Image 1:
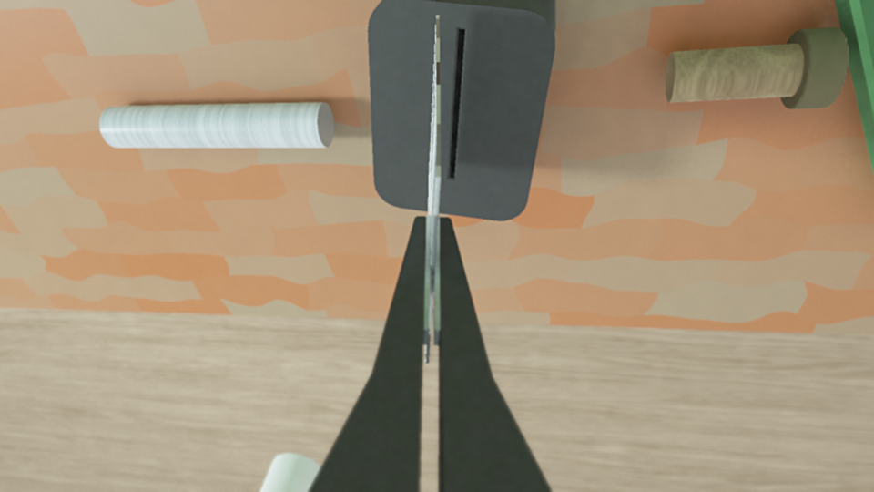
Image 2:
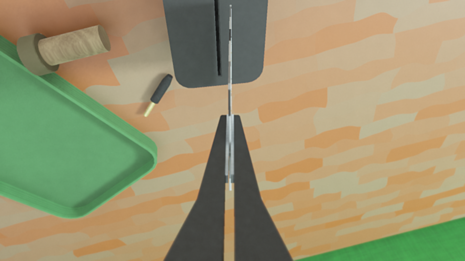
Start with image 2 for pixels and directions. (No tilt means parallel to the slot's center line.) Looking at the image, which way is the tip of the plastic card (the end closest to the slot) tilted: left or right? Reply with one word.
right

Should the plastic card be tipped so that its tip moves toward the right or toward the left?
Its tip should move toward the left.

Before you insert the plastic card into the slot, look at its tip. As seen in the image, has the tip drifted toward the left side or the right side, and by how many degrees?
The right side, 9 degrees

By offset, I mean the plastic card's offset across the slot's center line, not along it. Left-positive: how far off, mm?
-5 mm

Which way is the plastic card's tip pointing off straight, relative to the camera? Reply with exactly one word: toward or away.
away

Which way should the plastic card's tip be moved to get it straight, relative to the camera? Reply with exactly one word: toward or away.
toward

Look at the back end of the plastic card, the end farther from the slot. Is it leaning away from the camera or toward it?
Toward it

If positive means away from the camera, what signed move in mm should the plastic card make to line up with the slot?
-8 mm

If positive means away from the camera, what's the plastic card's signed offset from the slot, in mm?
+8 mm
